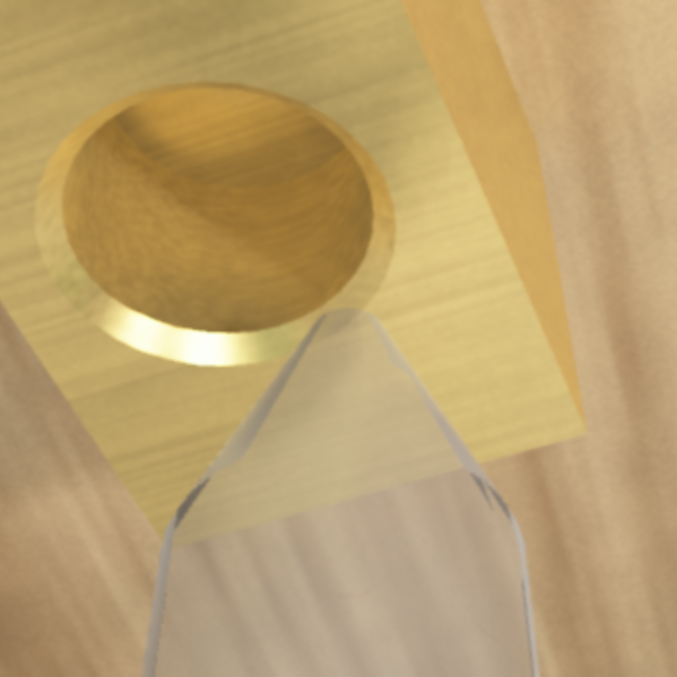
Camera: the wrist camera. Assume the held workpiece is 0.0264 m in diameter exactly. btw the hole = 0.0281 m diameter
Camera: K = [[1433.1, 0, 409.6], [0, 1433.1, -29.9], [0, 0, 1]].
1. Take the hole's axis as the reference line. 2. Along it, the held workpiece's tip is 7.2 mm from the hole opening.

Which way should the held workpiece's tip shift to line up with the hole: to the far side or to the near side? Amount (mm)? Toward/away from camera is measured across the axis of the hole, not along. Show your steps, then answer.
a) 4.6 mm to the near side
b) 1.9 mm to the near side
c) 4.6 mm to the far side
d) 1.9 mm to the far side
Tip at (348, 336), hole at (216, 231)
Gap along the axis ≈ 7.2 mm
Pushed straight in, it lands at (349, 280)
Its miss has a component of 40.0 px to the far side
Scale that way ≈ 8.61 px/mm
Offset = 40.0 / 8.61 = 4.6 mm
So: a
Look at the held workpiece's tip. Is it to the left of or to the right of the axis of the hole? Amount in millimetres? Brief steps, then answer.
Tip at (348, 336), hole at (216, 231)
Gap along the axis ≈ 7.2 mm
Pushed straight in, it lands at (349, 280)
Its miss has a component of 135.9 px right
Scale that way ≈ 11.11 px/mm
Offset = 135.9 / 11.11 = 12.2 mm
So: right, 12.2 mm
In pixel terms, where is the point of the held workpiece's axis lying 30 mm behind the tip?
(342, 645)
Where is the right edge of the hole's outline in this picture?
(372, 242)
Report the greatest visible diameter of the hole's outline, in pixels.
315 px
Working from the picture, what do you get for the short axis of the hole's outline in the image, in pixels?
245 px
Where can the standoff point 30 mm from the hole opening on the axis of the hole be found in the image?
(177, 504)
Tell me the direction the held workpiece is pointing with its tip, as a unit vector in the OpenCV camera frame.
[-0.02, -0.48, 0.88]
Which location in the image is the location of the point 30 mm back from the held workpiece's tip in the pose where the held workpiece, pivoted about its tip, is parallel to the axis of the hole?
(342, 646)
